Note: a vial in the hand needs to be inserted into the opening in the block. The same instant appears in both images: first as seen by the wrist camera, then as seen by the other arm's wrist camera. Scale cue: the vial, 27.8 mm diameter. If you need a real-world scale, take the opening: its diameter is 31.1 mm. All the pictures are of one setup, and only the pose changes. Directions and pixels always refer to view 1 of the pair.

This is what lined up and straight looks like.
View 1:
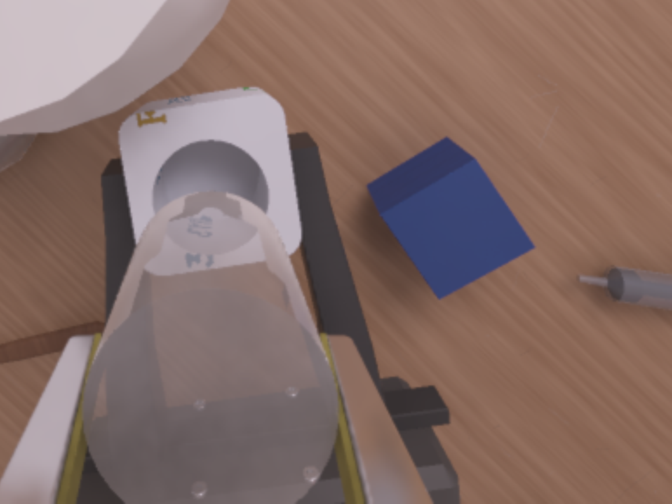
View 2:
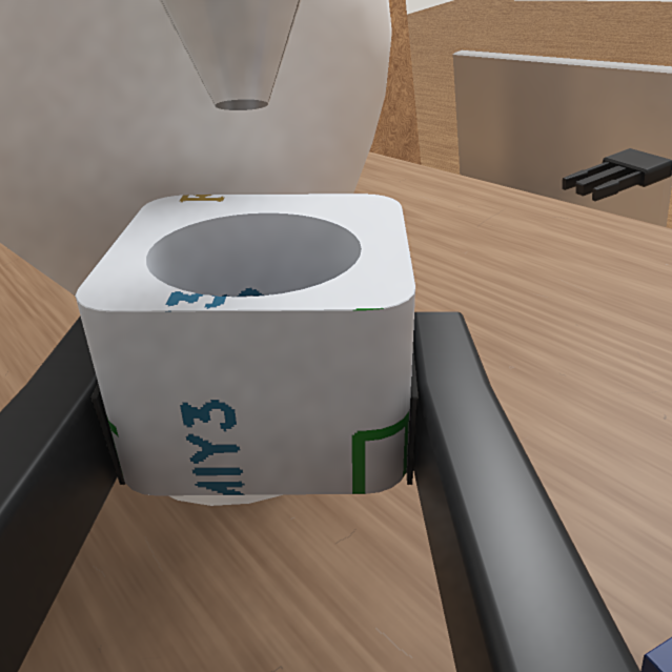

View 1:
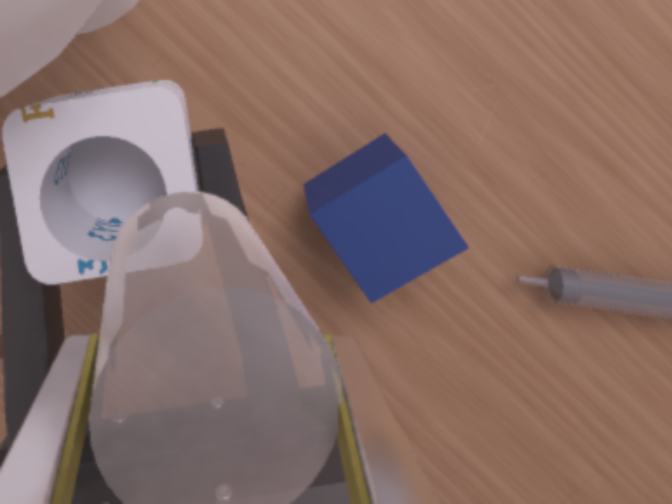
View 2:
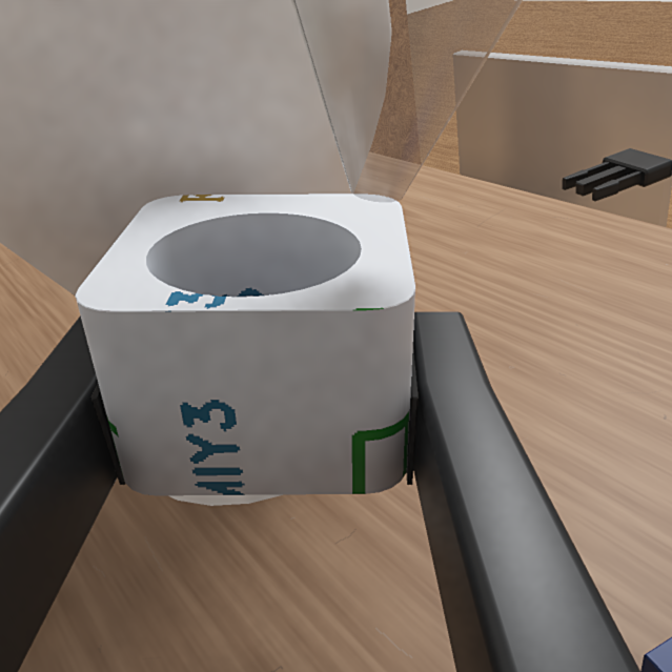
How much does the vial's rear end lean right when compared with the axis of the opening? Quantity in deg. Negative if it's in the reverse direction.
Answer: 6

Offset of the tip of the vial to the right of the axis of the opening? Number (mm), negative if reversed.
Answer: 18.1
